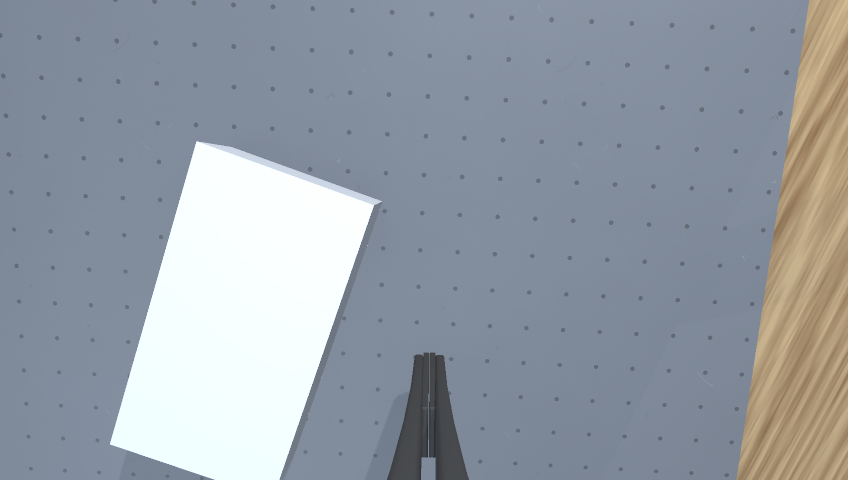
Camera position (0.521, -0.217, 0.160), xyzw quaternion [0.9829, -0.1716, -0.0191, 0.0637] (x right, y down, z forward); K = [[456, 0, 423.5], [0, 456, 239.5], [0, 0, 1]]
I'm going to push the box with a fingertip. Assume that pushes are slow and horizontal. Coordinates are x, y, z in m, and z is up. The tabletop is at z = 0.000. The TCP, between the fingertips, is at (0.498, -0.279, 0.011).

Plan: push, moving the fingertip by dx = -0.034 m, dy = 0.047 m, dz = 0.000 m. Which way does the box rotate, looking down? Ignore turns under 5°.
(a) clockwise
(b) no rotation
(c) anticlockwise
c
